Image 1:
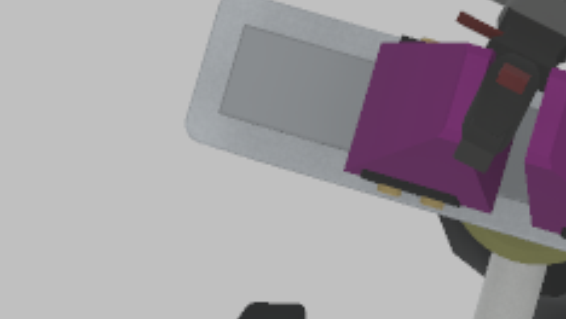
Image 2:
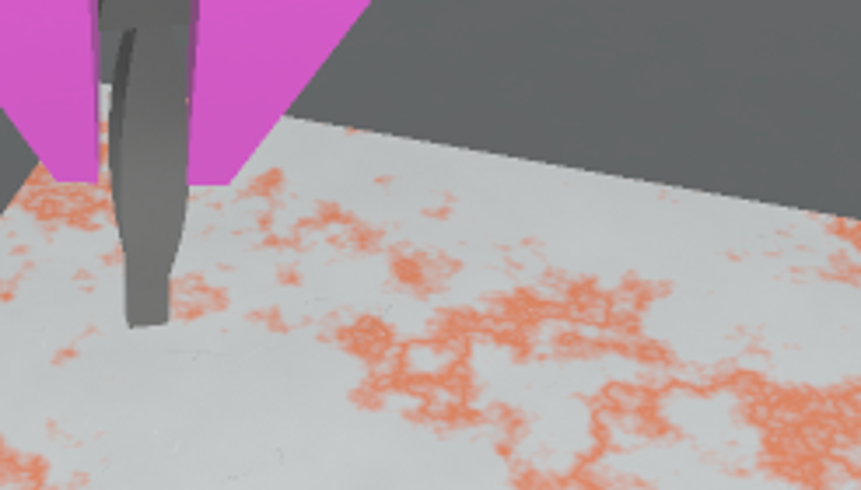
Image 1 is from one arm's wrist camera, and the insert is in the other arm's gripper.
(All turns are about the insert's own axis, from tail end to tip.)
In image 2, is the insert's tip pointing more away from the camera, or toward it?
Away
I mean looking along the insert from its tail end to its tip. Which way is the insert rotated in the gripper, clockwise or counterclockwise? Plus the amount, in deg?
Counterclockwise, 12 deg
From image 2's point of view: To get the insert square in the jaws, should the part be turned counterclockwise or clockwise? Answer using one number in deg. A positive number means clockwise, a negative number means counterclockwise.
12
